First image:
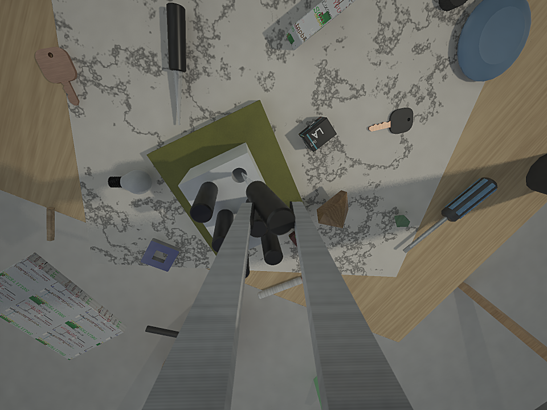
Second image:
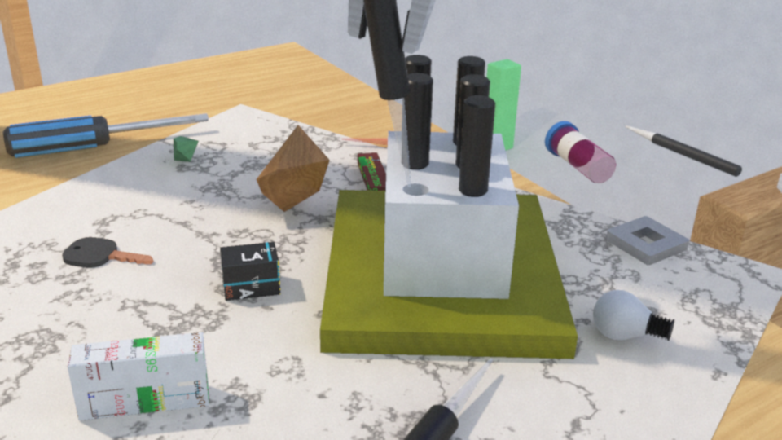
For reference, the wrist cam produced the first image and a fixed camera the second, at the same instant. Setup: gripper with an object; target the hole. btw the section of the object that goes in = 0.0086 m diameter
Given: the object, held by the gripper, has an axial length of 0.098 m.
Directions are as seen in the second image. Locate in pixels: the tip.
(409, 186)
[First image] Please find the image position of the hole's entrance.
(239, 175)
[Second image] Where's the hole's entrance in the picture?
(415, 189)
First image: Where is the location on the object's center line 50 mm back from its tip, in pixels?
(257, 191)
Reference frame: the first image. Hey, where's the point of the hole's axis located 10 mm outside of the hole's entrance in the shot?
(239, 178)
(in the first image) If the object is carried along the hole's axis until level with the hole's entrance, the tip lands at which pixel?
(242, 172)
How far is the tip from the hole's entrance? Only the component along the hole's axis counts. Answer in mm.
2 mm
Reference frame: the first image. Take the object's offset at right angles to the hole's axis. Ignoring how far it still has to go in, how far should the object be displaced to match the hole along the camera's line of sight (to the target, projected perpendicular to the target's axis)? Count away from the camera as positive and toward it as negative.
+2 mm
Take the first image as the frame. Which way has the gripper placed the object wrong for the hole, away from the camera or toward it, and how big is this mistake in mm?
Toward the camera, 2 mm.
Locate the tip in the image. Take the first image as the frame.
(242, 173)
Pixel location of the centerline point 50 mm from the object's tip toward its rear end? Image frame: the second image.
(394, 93)
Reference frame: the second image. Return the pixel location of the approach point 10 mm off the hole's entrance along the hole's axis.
(416, 172)
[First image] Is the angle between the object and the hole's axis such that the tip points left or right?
left
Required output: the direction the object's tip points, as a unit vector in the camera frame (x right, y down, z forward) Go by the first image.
[-0.32, -0.37, 0.88]
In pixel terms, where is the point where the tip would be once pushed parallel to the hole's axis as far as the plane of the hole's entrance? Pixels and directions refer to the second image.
(409, 190)
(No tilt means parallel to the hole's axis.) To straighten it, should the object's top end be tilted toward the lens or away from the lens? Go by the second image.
Toward the lens, 3.1 degrees.
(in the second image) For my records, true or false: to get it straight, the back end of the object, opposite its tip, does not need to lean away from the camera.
True
